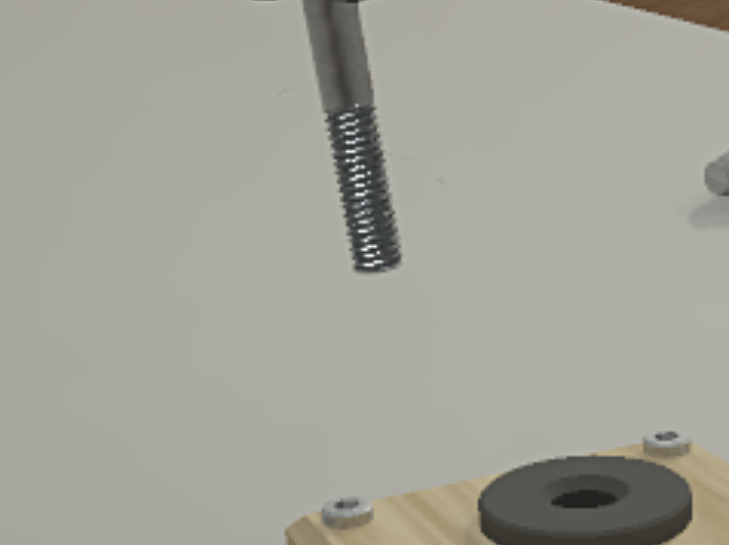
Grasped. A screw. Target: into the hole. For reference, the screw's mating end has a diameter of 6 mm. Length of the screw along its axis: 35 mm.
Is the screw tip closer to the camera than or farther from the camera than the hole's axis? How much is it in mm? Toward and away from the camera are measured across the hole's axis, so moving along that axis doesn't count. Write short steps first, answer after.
Leading end at (379, 267), hole at (584, 491)
Gap along the axis ≈ 17.5 mm
Pushed straight in, it lands at (392, 413)
Its miss has a component of 91.2 px farther from the camera
Scale that way ≈ 3.12 px/mm
Offset = 91.2 / 3.12 = 29.2 mm
Answer: 29.2 mm farther
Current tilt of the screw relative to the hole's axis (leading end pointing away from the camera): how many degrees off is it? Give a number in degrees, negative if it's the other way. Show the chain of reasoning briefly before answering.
If it were straight, the screw would be seen about 77° from end-on
It's seen about 77° from end-on
Its tail end leans 77 - 77 = 0°
Answer: 0
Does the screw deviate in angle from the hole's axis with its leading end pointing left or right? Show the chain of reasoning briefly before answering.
Leading end at (379, 267)
20 mm back along its center line: (345, 88)
If it were straight, that would be at (361, 86)
The difference has a component of 16.0 px left
At about 9.22 px/mm, that's 16.0 / 9.22 = 1.7 mm
Its tail end leans asin(1.7 / 20) = 5° that way, so its leading end points right
Answer: Right
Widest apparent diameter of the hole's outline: 68 px
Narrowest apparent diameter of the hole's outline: 25 px
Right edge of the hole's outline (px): (617, 488)
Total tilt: 5°
